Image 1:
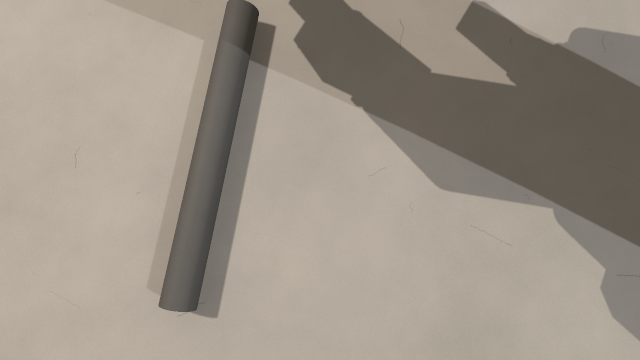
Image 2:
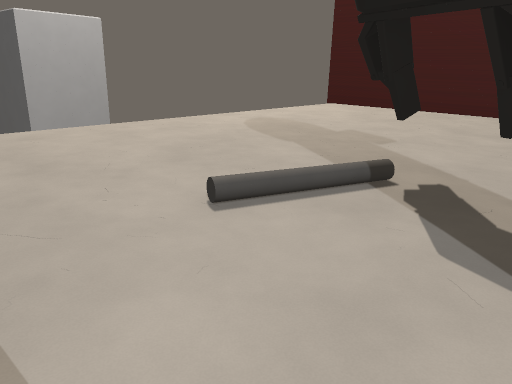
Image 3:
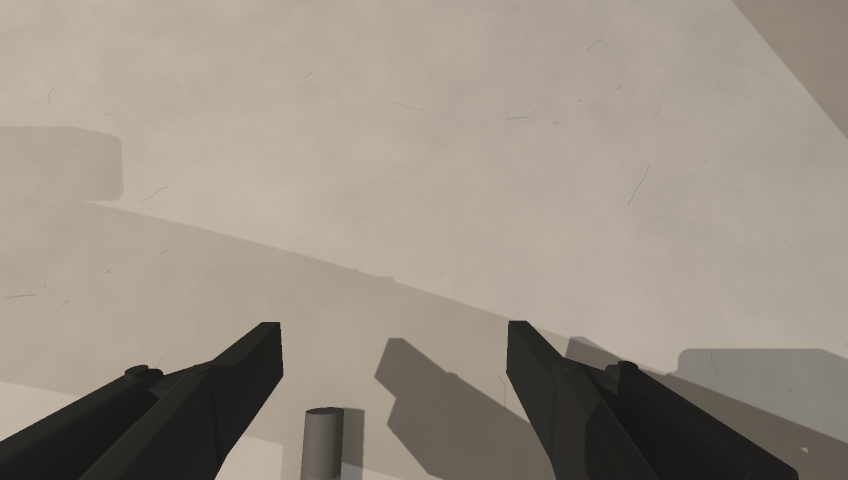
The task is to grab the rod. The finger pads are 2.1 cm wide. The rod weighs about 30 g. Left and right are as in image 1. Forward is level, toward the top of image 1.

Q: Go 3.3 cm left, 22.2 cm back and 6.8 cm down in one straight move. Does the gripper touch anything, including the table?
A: Yes.
